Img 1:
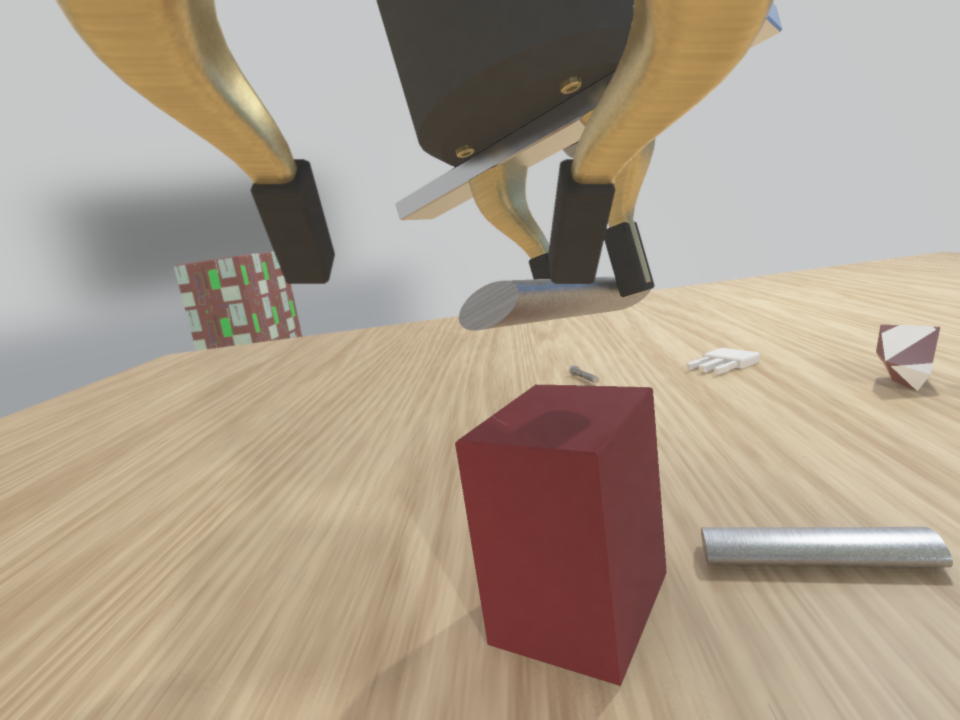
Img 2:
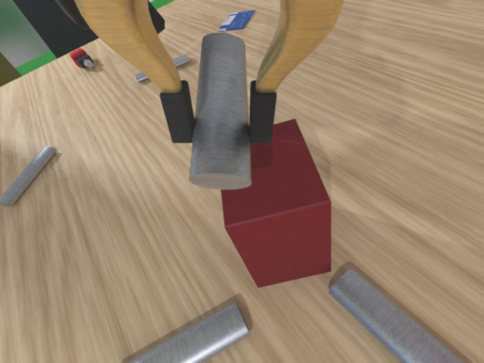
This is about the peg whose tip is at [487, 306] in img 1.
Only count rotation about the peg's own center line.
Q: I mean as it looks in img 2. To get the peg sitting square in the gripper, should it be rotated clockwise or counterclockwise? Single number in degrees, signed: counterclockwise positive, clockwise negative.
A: 9
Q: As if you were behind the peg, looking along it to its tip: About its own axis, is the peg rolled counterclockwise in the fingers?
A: no
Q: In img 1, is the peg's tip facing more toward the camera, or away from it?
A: toward
